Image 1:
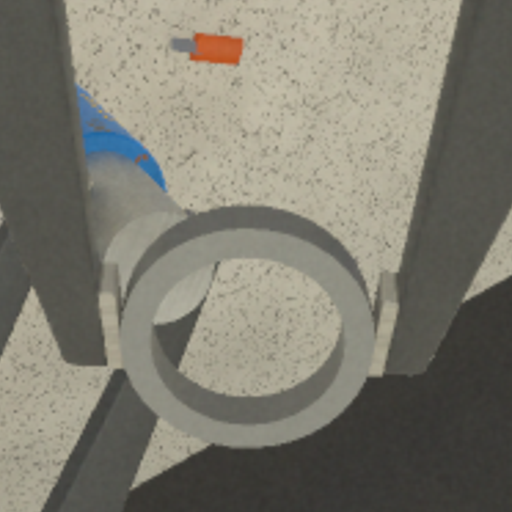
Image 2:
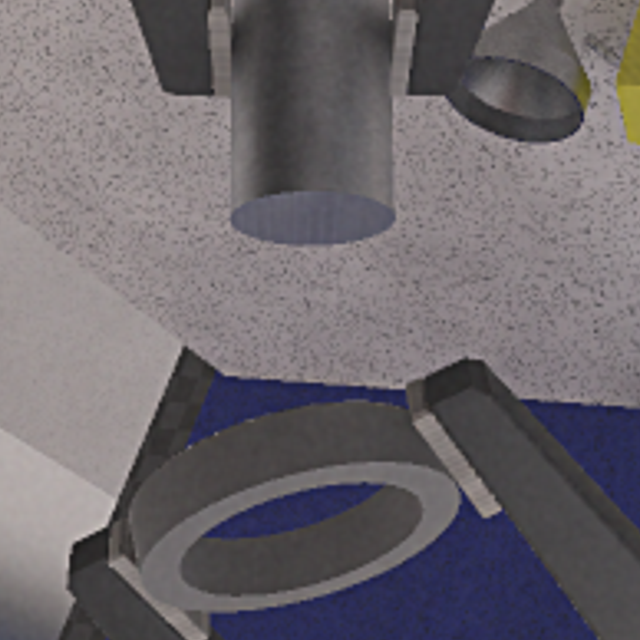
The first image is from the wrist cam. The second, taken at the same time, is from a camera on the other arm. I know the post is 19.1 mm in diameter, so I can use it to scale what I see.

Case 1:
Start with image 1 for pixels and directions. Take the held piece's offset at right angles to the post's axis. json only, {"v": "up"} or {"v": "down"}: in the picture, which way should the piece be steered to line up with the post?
{"v": "down"}
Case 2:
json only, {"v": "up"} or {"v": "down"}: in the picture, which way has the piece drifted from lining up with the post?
{"v": "up"}
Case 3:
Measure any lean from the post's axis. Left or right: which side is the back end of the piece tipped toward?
Left
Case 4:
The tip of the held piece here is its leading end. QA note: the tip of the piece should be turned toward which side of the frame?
Left
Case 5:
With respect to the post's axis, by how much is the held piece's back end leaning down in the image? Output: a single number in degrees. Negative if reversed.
7.7
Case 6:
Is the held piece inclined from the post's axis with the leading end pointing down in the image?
No
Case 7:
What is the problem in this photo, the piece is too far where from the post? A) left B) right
B
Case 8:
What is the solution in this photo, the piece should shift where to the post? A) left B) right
A
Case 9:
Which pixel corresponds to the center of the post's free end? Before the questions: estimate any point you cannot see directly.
(159, 269)
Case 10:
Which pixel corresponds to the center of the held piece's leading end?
(247, 319)
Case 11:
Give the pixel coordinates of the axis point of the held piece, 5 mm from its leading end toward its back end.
(247, 337)
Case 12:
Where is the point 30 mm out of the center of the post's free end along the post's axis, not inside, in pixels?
(218, 340)
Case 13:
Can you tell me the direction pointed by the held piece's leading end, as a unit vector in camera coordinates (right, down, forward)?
[-0.04, -0.67, 0.74]
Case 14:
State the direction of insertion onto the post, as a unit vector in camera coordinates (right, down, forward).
[-0.37, -0.52, 0.77]
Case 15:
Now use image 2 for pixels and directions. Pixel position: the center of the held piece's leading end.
(287, 483)
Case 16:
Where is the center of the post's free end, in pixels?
(312, 220)
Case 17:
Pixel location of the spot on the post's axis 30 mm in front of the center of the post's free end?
(315, 480)
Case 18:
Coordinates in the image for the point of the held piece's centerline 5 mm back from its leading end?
(297, 523)
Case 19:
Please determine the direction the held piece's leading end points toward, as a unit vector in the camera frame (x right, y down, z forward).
[-0.25, -0.80, 0.54]
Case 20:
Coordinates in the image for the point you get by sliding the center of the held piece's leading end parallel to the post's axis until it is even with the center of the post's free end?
(286, 232)
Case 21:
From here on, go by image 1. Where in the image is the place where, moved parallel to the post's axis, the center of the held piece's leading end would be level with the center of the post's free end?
(186, 251)
